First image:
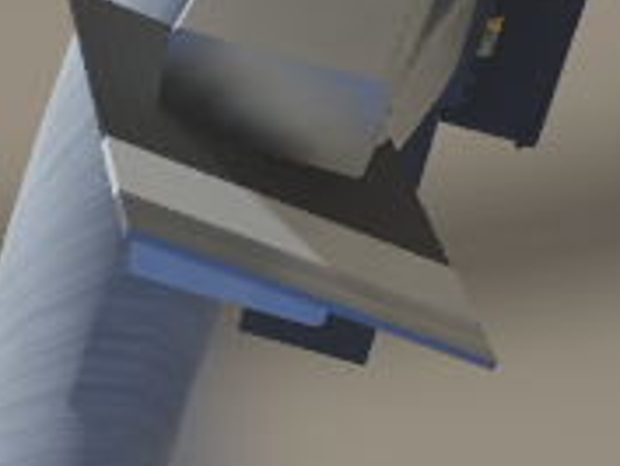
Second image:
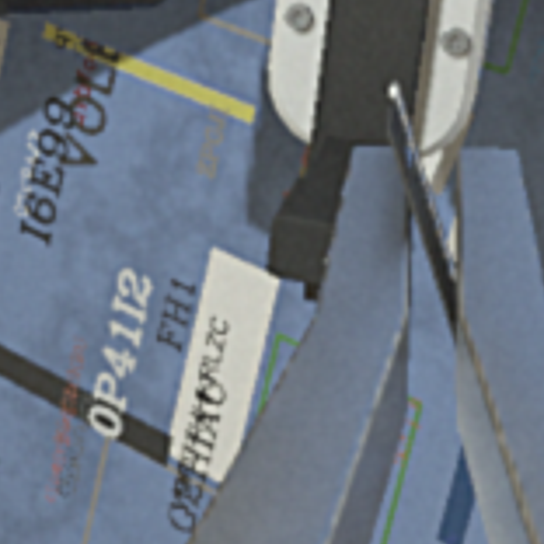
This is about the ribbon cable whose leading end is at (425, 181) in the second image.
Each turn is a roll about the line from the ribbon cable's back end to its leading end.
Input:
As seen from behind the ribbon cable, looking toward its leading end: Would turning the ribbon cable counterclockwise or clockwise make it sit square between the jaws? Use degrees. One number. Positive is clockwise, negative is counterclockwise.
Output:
18
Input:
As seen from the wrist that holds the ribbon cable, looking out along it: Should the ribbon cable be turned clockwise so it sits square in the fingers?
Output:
Yes
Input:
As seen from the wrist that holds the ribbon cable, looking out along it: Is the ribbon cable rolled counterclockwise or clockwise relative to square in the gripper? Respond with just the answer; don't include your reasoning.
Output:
Counterclockwise
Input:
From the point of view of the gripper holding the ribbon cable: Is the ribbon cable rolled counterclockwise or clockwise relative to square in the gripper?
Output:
Counterclockwise
